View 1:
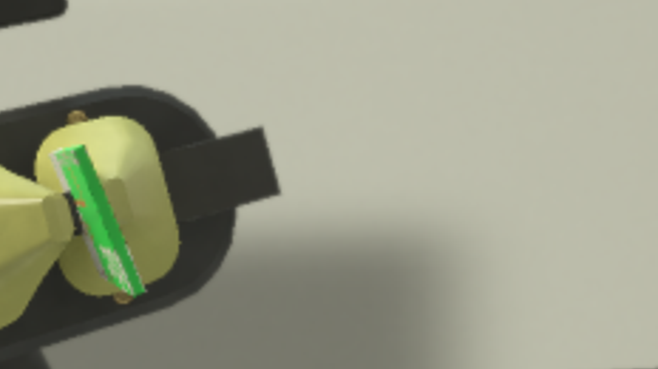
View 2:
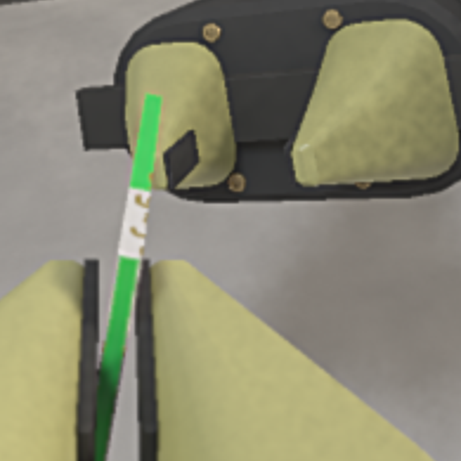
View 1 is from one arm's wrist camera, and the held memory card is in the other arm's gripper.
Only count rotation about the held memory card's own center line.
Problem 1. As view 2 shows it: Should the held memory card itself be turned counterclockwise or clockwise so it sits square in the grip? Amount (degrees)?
Counterclockwise, 9 deg
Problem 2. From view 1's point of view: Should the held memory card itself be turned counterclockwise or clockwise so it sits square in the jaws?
Clockwise
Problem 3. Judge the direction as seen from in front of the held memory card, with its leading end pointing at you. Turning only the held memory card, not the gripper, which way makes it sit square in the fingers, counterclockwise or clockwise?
Clockwise
